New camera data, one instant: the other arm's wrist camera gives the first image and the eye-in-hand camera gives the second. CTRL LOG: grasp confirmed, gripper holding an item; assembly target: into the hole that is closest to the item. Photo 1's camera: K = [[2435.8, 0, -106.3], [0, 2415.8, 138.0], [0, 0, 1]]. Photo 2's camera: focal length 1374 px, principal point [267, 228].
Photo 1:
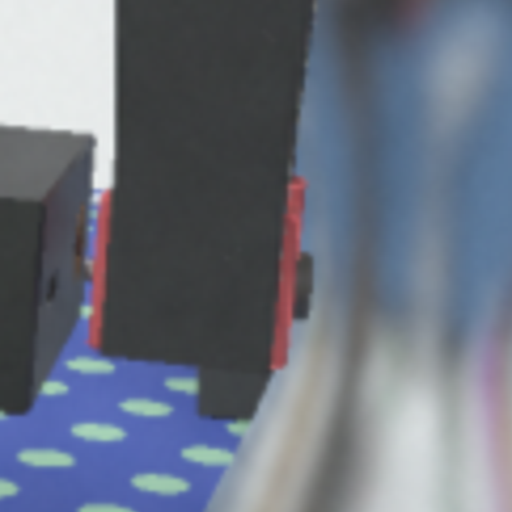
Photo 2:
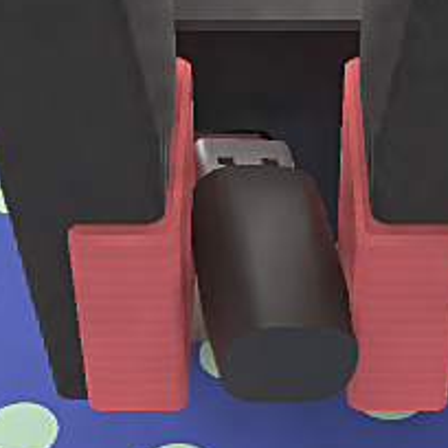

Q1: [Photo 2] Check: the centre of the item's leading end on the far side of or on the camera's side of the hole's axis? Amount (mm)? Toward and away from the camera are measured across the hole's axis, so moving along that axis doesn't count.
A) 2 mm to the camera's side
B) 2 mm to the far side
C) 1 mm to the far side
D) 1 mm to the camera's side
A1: A

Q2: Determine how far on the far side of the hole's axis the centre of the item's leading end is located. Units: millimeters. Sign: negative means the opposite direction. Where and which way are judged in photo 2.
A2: -2

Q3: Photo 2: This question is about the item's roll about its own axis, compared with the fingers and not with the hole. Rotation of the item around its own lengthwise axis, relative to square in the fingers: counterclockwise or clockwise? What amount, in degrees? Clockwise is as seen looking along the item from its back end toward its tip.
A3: 9° clockwise

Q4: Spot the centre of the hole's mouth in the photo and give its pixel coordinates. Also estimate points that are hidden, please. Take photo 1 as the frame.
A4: [52, 286]

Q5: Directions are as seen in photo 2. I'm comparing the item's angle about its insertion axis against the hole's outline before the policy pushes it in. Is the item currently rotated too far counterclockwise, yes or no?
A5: No.

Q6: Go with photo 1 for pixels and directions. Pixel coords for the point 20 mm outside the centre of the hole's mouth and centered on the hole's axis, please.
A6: [232, 305]

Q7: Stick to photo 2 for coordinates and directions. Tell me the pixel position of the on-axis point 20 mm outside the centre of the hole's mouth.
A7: [214, 307]

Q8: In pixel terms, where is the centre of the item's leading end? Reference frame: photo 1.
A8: [84, 270]

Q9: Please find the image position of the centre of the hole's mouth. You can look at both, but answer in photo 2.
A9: [221, 143]

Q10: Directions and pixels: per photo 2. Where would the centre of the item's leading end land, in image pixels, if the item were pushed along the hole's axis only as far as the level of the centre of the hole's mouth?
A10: [240, 125]

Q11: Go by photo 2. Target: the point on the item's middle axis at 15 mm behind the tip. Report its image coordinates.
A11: [268, 271]

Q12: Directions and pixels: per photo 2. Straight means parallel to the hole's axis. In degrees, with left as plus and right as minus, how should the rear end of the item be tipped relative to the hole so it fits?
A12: +9°

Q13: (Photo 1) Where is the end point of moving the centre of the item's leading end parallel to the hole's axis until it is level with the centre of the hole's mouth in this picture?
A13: [55, 267]

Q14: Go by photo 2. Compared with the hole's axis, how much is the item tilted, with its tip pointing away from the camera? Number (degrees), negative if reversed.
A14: 1

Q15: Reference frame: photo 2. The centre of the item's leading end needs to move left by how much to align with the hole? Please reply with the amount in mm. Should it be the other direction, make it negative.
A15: 2

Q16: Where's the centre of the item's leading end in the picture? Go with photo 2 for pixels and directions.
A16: [240, 149]

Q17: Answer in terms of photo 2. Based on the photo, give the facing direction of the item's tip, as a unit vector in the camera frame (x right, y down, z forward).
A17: [-0.15, -0.65, 0.75]

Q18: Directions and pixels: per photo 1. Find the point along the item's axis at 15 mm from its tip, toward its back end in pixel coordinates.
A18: [218, 279]
